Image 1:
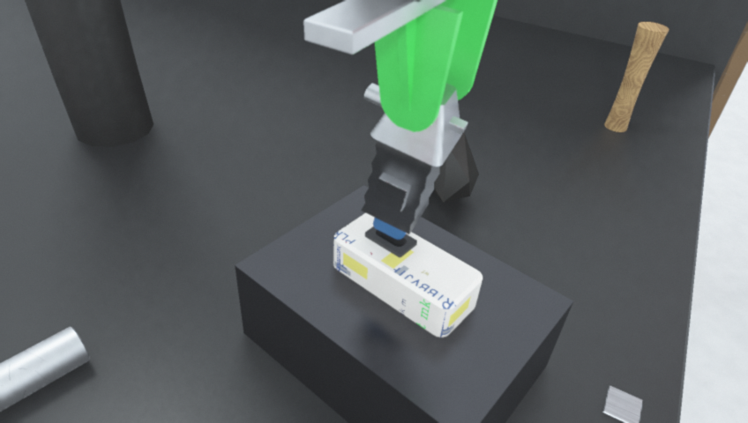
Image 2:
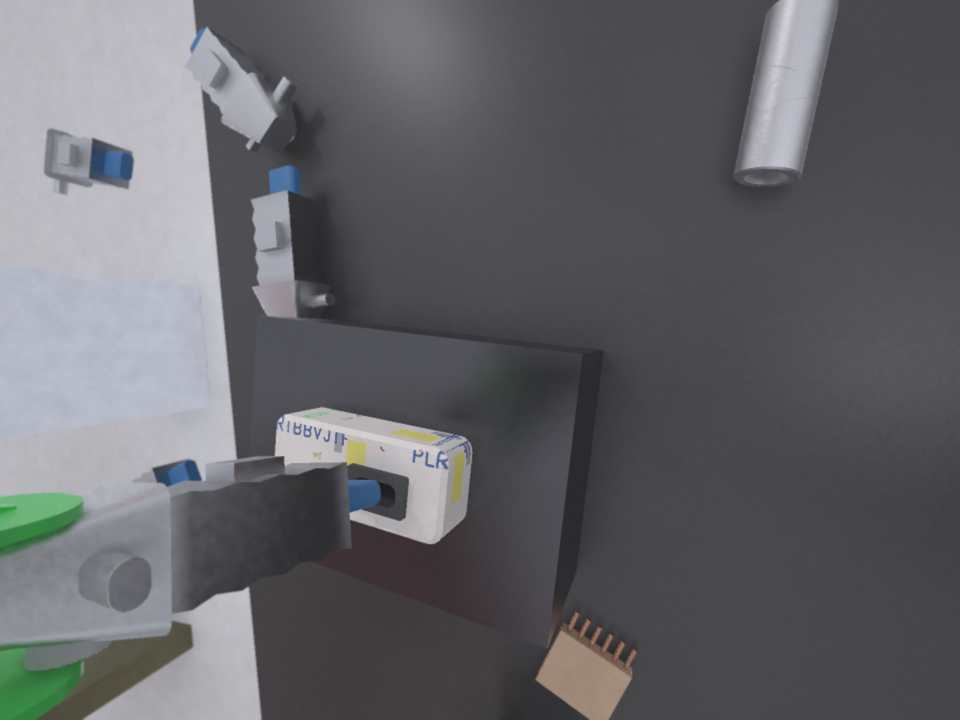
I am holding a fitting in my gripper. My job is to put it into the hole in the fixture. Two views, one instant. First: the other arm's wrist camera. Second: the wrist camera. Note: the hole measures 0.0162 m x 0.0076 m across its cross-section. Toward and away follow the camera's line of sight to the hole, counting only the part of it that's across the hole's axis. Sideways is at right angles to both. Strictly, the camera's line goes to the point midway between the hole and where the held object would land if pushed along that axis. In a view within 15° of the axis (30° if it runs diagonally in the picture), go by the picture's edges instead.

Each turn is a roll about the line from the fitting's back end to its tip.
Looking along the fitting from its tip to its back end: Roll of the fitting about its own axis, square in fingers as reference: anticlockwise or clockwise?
clockwise
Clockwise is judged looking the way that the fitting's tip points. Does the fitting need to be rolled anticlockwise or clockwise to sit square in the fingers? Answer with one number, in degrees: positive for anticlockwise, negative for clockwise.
-8
